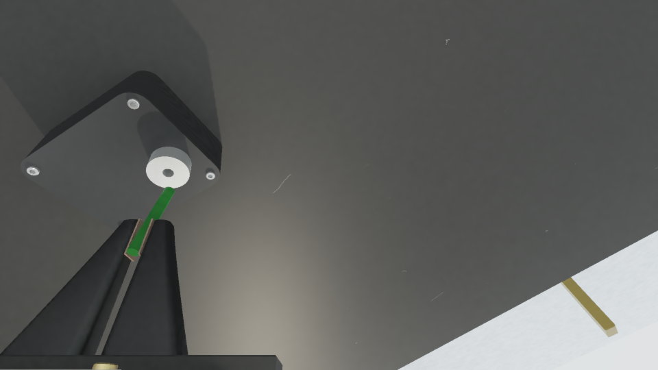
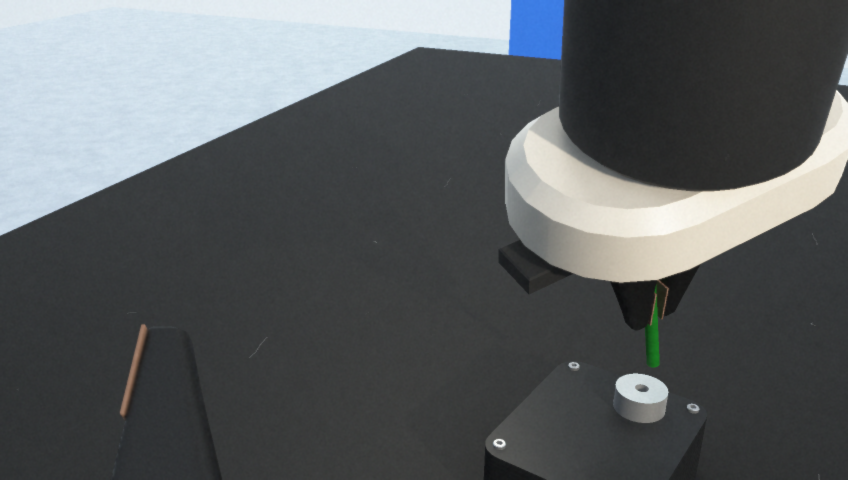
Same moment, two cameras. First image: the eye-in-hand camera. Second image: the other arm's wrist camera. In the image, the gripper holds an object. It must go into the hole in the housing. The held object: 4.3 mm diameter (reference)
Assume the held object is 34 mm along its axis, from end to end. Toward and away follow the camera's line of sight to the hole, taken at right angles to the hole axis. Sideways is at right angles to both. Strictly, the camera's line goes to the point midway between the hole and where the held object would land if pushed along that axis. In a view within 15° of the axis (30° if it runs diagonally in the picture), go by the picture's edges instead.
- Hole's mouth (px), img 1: [168, 172]
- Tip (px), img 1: [169, 190]
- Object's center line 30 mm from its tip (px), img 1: [137, 244]
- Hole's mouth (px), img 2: [641, 388]
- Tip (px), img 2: [653, 363]
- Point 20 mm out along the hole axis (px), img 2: [648, 338]
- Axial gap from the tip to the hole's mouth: 10.7 mm
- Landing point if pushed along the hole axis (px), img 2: [649, 389]
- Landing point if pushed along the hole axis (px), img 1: [173, 175]
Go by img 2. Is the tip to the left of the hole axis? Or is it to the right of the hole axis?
Right
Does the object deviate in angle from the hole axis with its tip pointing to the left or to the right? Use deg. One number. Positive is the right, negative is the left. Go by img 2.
8
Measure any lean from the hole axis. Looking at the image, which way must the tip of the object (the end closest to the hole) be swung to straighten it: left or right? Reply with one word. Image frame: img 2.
left
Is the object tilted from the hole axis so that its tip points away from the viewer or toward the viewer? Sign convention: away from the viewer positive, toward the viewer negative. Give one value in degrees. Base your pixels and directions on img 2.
9
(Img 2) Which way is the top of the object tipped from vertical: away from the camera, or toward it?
toward
